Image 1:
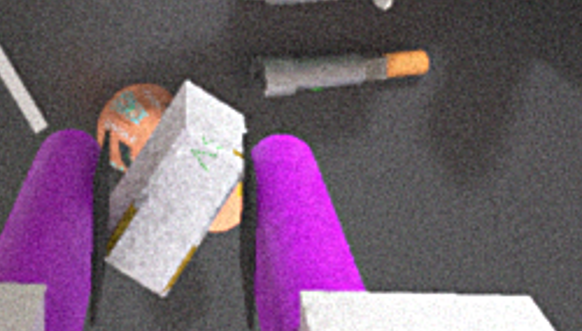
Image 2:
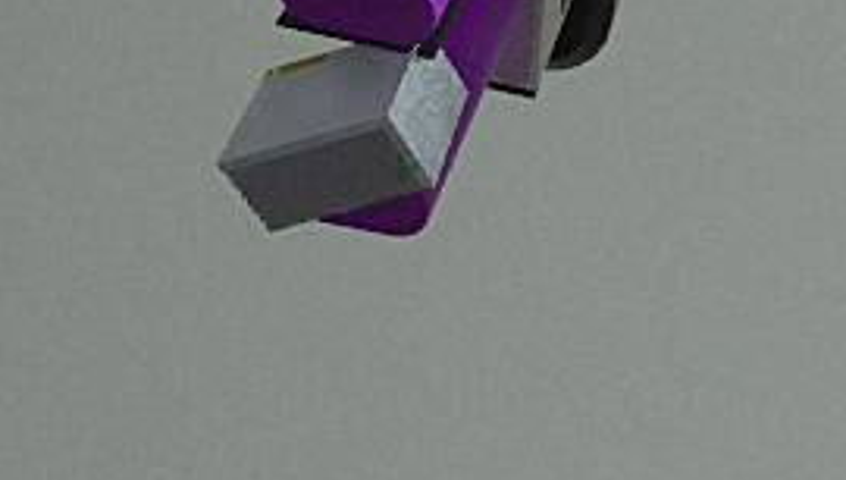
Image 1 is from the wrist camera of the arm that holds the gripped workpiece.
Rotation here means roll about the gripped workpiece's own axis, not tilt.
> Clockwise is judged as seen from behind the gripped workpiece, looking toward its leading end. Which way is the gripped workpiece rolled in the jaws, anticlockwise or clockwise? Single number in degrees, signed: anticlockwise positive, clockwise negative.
-31.3
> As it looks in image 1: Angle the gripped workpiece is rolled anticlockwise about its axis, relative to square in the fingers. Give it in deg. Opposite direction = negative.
-31.3
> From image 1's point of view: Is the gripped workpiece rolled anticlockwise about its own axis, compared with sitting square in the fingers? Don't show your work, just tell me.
no
